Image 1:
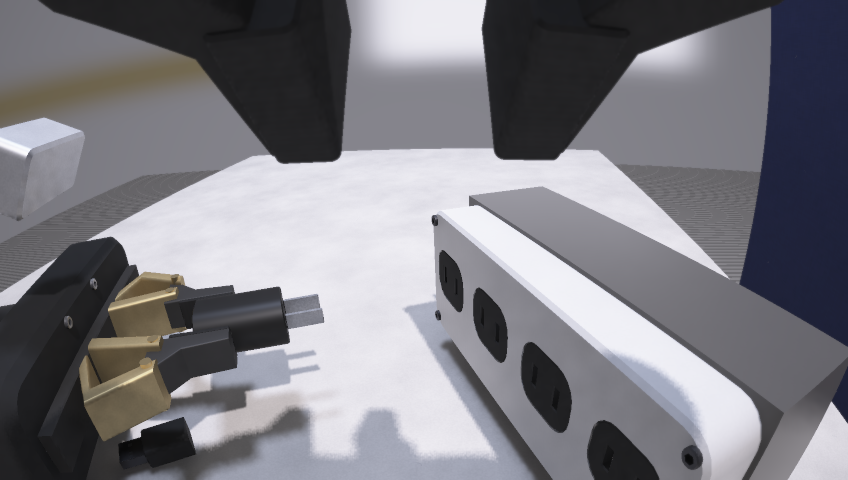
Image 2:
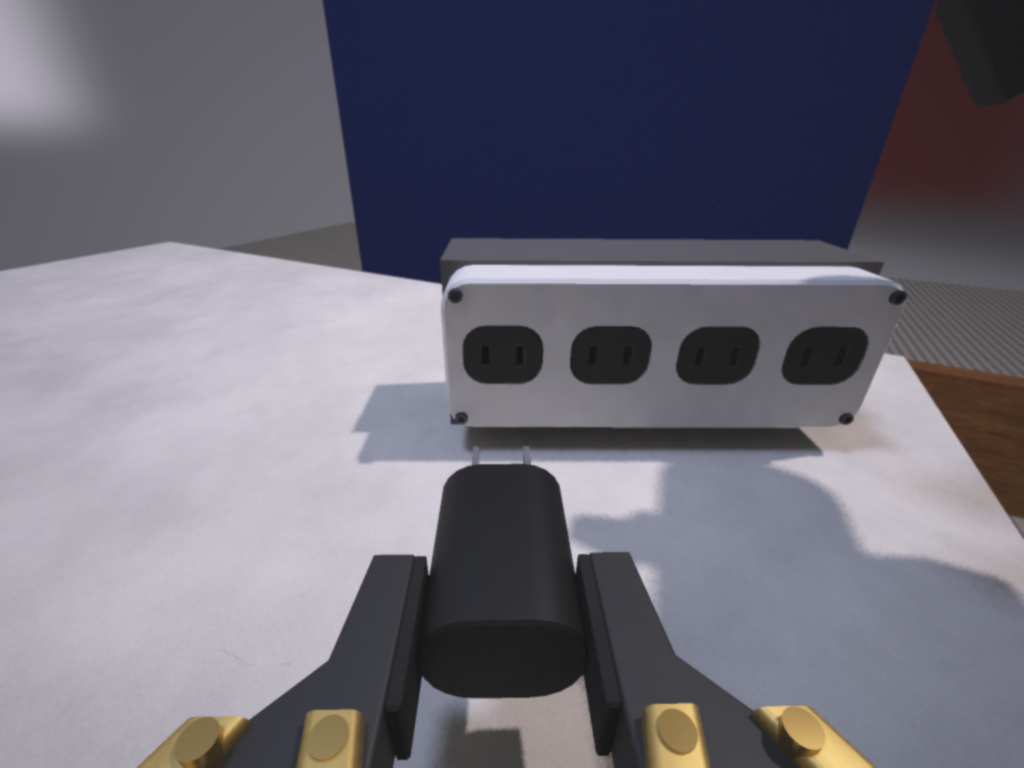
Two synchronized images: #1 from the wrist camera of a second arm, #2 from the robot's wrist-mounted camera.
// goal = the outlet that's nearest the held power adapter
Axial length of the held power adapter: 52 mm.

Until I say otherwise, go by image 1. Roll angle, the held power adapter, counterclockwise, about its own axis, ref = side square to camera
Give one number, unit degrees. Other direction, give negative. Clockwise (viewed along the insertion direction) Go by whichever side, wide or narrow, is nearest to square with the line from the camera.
-28.8
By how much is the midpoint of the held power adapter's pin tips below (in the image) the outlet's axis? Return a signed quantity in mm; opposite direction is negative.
1.3
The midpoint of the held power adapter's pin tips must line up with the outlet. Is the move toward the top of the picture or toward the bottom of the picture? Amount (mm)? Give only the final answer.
1.3 mm up
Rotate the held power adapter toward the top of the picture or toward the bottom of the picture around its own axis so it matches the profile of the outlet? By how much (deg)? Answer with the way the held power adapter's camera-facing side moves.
0.0°
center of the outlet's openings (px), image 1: (450, 280)
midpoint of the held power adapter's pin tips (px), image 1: (321, 307)
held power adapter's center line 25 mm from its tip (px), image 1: (262, 318)
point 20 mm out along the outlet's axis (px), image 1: (406, 289)
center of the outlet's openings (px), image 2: (502, 355)
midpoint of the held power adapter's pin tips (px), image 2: (501, 455)
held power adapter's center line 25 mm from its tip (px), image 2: (501, 529)
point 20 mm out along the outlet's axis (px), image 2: (502, 381)
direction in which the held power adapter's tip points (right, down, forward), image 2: [-0.02, -0.47, 0.88]
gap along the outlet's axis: 57.0 mm
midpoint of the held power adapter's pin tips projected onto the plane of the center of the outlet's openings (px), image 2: (502, 359)
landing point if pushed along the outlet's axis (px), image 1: (450, 283)
